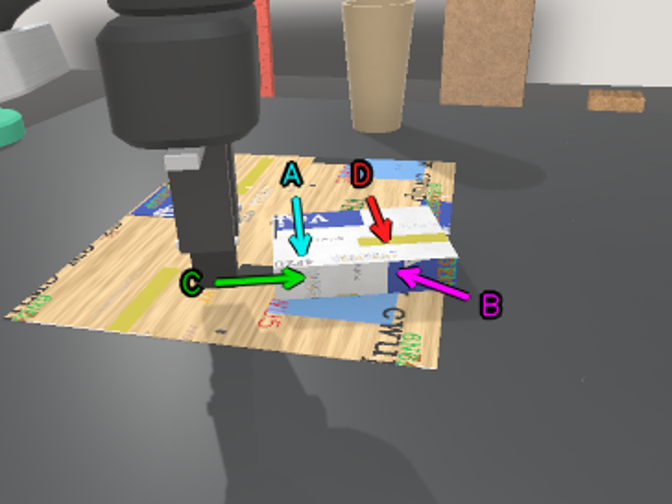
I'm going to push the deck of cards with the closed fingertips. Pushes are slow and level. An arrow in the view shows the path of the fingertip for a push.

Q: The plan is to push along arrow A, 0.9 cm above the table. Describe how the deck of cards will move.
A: It slides, and turns counterclockwise by about 35° (seen from above).

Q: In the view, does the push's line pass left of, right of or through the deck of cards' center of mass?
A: Left of it

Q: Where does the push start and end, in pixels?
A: From (296, 199) to (301, 252)
